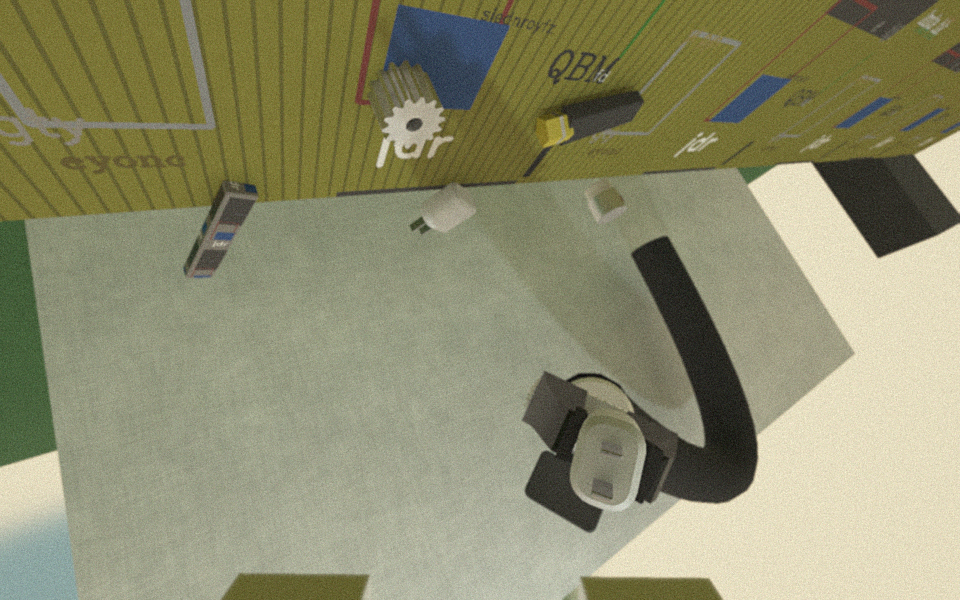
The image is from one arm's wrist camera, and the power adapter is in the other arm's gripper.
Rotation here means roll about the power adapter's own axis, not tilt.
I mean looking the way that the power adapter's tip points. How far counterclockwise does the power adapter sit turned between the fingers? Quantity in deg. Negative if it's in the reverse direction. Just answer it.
-10.5

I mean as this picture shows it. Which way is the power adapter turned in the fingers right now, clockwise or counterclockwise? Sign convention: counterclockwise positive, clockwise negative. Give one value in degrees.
+10.5
